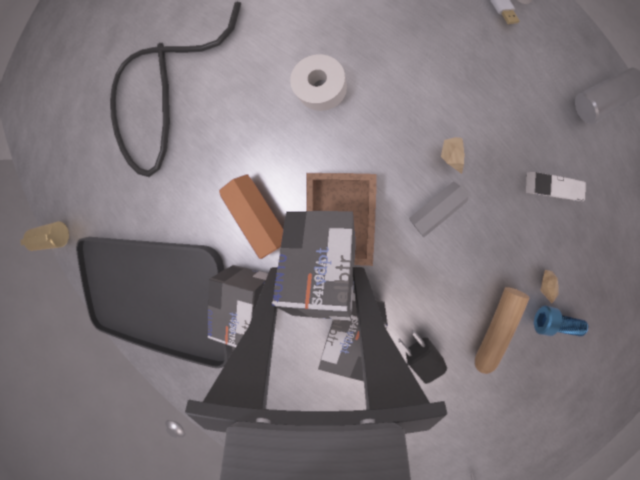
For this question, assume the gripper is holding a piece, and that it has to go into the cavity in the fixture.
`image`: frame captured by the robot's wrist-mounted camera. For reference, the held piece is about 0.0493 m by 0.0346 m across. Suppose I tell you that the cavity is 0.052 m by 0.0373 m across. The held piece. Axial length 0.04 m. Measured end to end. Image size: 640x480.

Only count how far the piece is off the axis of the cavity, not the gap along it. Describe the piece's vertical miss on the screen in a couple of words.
Too far down
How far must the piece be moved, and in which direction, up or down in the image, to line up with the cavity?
33.2 mm up
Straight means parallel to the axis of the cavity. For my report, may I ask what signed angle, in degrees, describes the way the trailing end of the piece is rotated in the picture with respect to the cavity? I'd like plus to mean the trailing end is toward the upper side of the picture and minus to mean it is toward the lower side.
+33°
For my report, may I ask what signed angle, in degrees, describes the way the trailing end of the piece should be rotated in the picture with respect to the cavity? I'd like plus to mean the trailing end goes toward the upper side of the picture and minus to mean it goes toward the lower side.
-33°
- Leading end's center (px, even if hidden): [325, 278]
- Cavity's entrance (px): [340, 219]
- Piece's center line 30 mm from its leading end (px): [317, 263]
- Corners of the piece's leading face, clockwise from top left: [302, 240], [355, 241], [350, 319], [293, 315]
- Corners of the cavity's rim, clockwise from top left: [312, 179], [369, 180], [366, 259], [311, 256]
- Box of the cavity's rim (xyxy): [311, 179, 369, 259]
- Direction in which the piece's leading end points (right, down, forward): [0.15, 0.38, 0.91]
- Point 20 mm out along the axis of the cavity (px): [337, 223]
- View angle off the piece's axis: 17 deg
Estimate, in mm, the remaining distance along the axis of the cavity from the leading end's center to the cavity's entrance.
Unclear when looking along the axis: roughly 7 to 27 mm. A side view would settle it.
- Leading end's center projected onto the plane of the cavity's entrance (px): [329, 267]
